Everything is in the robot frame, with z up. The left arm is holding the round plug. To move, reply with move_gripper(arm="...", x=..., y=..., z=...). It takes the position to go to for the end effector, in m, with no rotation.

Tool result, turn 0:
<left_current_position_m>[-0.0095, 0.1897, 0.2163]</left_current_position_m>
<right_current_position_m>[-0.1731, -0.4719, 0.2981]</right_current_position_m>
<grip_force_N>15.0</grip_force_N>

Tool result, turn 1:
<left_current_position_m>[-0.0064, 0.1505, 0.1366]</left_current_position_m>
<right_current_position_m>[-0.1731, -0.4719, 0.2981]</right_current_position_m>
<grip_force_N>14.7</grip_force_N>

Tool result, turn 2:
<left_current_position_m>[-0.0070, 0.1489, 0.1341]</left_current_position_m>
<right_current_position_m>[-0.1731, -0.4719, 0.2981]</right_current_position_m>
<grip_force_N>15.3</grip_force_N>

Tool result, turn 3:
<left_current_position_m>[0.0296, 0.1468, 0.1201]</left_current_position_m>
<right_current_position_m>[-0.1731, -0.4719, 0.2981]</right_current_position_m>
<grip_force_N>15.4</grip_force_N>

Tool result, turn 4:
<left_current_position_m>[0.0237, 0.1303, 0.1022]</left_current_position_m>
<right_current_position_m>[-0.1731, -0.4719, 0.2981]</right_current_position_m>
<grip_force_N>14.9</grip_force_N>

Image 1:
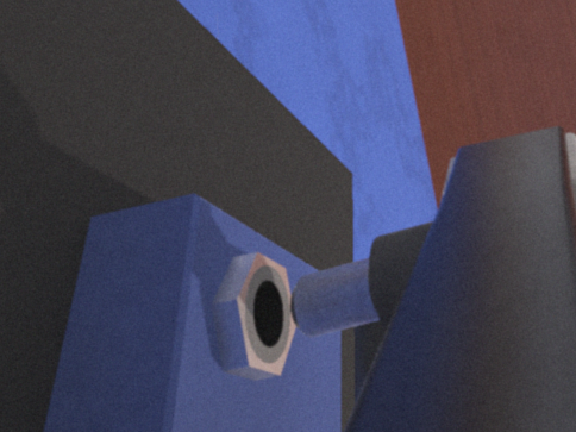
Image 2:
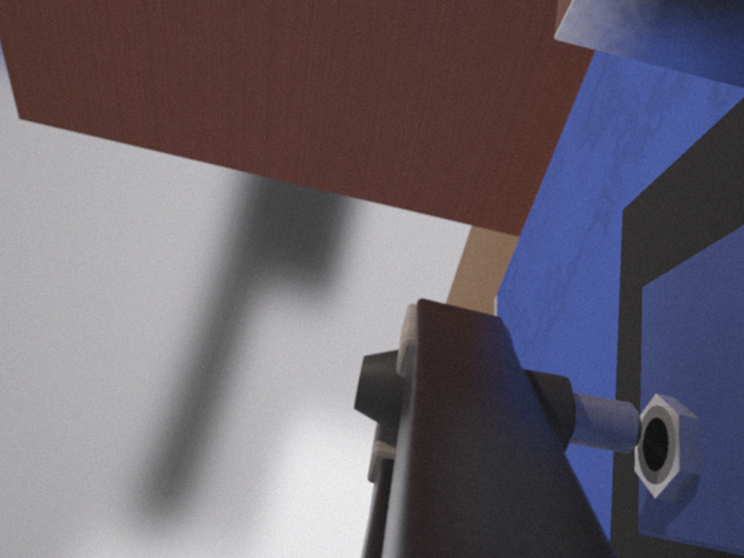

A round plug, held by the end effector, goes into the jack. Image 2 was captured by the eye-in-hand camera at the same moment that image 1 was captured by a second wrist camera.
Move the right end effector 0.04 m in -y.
move_gripper(arm="right", x=-0.1731, y=-0.5119, z=0.2981)
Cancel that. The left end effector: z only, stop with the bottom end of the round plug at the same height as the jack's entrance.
move_gripper(arm="left", x=0.0237, y=0.1303, z=0.0982)
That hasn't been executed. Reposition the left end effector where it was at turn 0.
move_gripper(arm="left", x=-0.0095, y=0.1897, z=0.2163)
